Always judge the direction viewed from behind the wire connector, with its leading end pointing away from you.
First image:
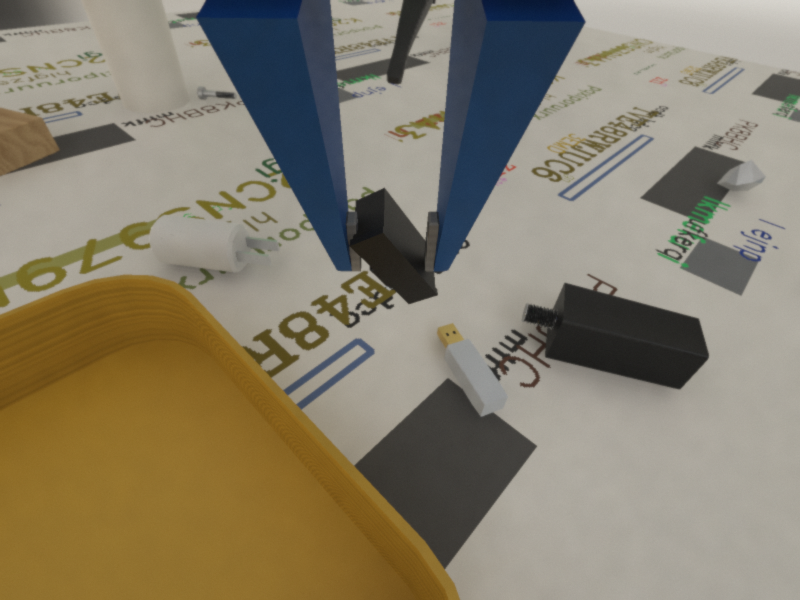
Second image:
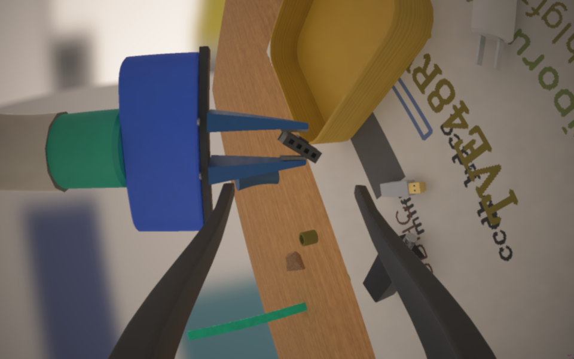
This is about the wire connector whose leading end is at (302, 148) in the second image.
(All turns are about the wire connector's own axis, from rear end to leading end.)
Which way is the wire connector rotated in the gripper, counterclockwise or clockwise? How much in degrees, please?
30.3° counterclockwise
